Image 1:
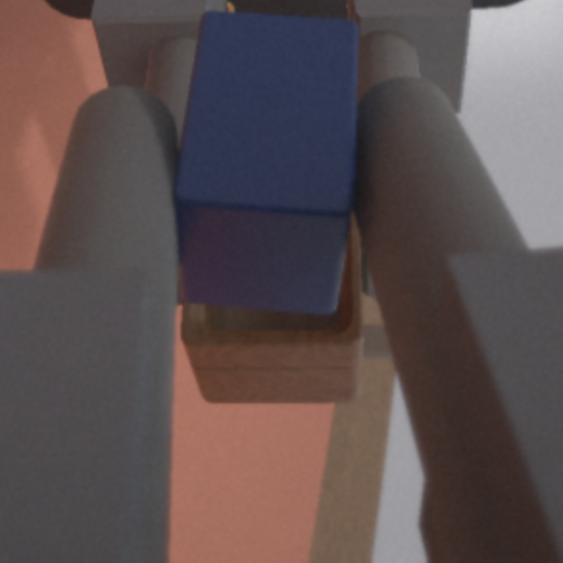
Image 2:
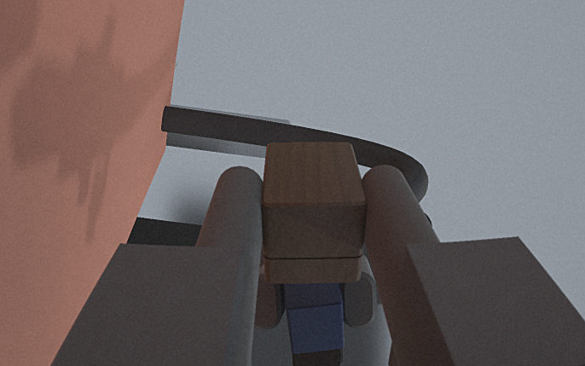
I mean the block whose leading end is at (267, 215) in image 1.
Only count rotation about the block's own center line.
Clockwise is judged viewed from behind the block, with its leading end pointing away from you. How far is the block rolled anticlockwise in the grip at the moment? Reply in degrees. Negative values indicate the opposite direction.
-8
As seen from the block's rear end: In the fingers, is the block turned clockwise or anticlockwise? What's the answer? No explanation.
Clockwise
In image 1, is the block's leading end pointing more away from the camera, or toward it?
Away
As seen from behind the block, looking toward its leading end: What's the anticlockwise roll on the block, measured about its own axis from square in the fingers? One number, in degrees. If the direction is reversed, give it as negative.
-8
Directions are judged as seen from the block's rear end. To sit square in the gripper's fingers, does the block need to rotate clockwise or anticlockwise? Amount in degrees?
8° anticlockwise
